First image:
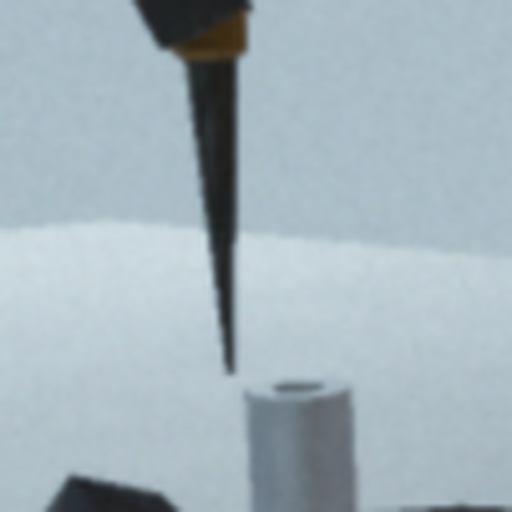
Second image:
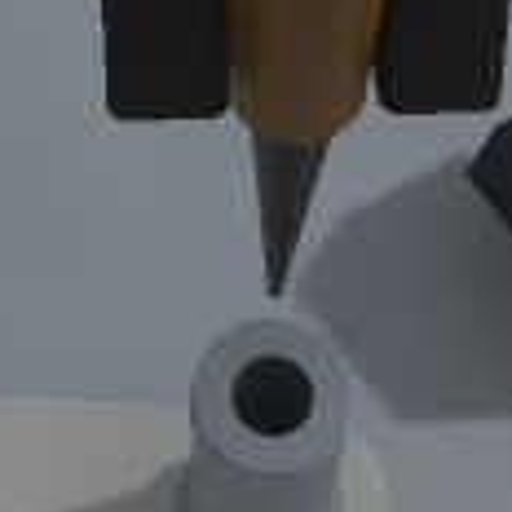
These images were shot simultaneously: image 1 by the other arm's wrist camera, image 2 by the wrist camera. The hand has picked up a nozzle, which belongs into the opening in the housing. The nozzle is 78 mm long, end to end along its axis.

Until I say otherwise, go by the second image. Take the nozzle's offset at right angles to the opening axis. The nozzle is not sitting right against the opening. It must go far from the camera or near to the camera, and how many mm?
Near to the camera, by 8.9 mm.

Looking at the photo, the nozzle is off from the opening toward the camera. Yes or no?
No

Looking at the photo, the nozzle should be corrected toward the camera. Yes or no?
Yes
